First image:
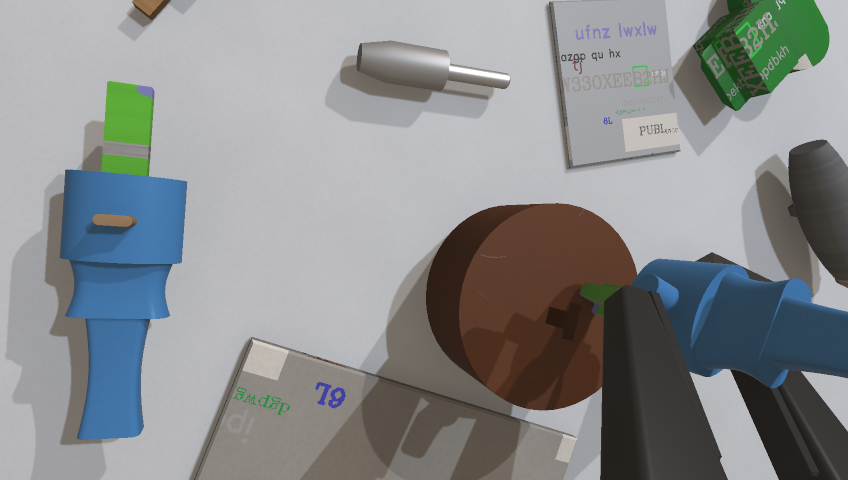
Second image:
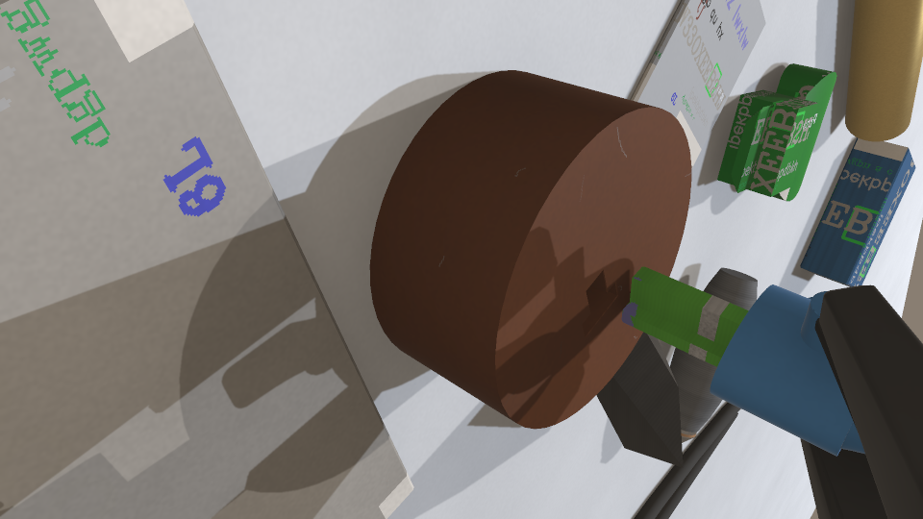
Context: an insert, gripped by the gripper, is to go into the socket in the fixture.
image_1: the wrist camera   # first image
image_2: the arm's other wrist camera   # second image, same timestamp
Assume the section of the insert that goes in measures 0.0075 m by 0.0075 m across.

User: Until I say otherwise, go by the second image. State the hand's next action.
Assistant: Swing the insert's rear end 4° closer to the camera, pivoting on its tip. Turn it 12° counterclockwise, as seen from its rear end. Shift the insert 4 mm down in the image and 9 mm closer to the camera. Then slide it straight in.
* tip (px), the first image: x=592, y=295
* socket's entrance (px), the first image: x=562, y=319
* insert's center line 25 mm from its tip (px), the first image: x=681, y=312
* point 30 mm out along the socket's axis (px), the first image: x=658, y=352
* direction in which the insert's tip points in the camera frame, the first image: [-0.38, -0.03, 0.93]
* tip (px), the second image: x=635, y=289
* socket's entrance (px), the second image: x=598, y=299
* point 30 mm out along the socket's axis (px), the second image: x=809, y=396
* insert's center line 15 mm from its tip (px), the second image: x=729, y=331
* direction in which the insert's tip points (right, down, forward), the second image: [-0.77, -0.38, 0.52]
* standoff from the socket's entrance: 1 mm
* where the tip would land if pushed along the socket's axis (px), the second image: x=629, y=287
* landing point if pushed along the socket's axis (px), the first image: x=590, y=294

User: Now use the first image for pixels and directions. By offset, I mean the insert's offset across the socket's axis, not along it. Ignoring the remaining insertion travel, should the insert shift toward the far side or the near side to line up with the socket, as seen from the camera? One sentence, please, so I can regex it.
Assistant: It should shift toward the near side.

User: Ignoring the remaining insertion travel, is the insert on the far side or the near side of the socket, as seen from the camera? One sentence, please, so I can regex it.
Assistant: It is on the far side.
